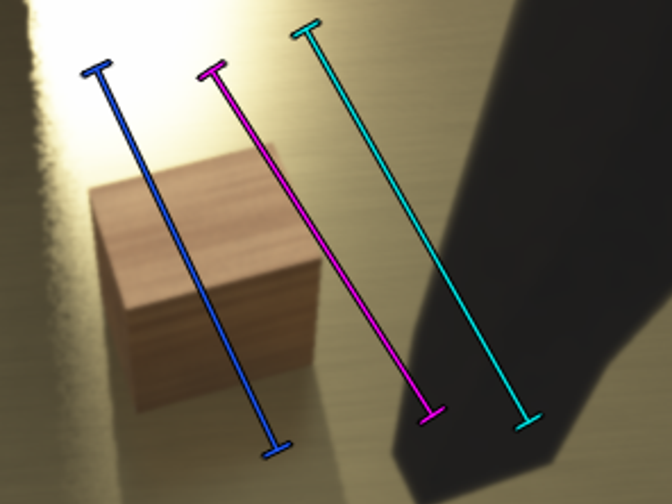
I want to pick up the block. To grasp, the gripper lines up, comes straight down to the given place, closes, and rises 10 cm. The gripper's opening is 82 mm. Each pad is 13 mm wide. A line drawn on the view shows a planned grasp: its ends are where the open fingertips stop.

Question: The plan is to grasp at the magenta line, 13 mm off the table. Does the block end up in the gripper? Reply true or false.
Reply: false
